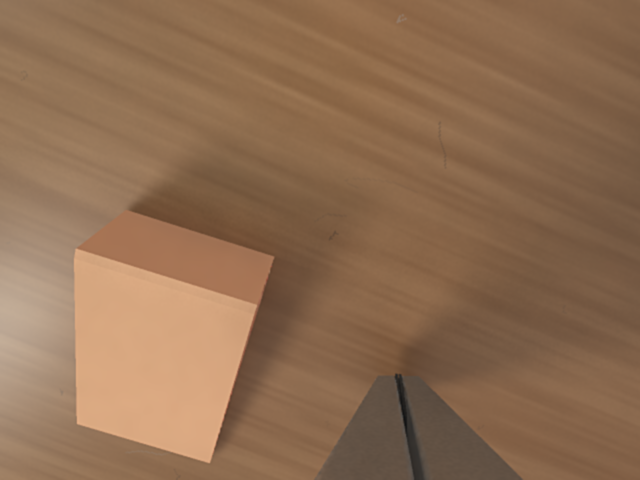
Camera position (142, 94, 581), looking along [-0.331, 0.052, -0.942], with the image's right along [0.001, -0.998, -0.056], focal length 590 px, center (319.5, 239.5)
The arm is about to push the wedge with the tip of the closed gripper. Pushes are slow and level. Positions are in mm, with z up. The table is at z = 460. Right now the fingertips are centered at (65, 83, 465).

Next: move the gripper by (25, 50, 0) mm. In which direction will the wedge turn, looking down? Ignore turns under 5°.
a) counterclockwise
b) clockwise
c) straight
a

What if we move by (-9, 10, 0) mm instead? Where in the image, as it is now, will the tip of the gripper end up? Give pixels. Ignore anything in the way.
(353, 424)

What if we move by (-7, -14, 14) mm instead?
(469, 461)

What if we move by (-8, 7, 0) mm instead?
(367, 420)

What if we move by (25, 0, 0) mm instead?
(402, 291)
